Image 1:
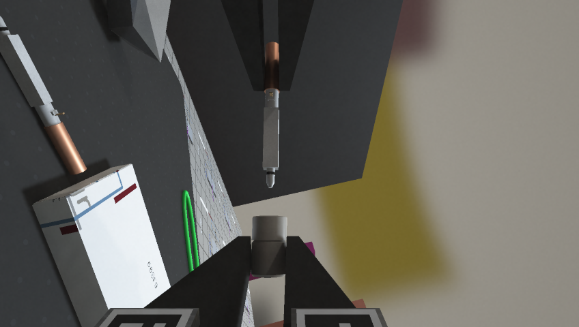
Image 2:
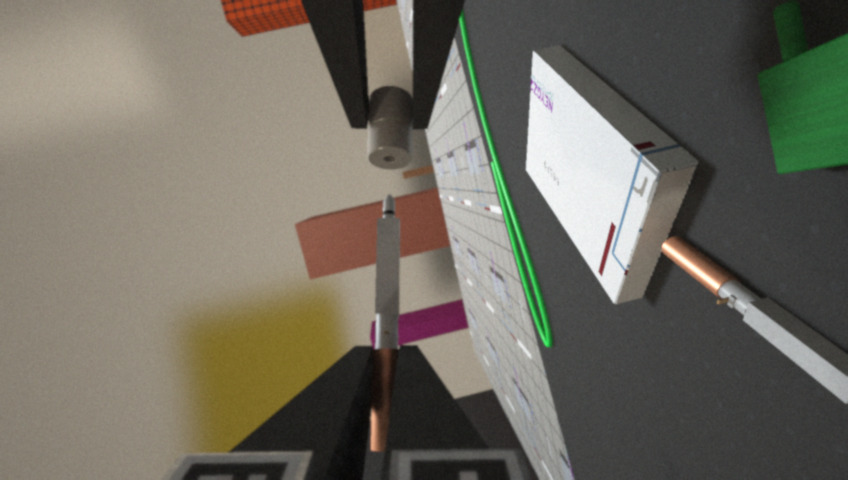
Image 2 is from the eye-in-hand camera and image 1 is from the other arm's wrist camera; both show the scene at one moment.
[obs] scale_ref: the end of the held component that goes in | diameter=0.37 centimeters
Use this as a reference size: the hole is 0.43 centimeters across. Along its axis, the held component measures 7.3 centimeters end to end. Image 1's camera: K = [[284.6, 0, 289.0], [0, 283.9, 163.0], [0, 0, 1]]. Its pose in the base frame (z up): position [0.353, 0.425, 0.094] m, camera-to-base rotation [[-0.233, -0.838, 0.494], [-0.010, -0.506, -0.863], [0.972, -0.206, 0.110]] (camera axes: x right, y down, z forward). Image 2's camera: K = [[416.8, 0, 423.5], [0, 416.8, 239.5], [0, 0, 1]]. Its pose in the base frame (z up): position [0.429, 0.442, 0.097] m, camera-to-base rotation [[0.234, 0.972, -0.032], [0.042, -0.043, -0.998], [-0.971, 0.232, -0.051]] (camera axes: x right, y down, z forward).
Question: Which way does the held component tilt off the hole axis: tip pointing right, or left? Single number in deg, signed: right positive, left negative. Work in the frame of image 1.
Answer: 0
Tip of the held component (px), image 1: [270, 187]
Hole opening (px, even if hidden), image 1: [269, 216]
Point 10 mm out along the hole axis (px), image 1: [270, 194]
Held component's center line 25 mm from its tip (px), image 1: [271, 134]
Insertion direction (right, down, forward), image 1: [0.00, 0.97, -0.26]
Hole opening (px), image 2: [389, 159]
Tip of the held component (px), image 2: [389, 195]
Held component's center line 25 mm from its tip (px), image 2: [388, 272]
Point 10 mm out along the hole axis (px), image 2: [389, 187]
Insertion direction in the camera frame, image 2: [-0.01, -0.95, 0.31]
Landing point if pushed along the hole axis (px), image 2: [389, 159]
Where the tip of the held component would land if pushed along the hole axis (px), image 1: [269, 216]
